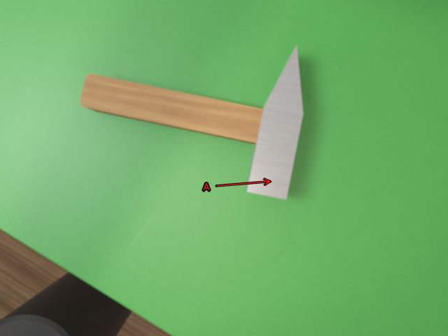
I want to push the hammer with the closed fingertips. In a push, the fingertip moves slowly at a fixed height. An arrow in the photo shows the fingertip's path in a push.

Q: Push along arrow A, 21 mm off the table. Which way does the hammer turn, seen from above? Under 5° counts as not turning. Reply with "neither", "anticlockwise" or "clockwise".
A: anticlockwise
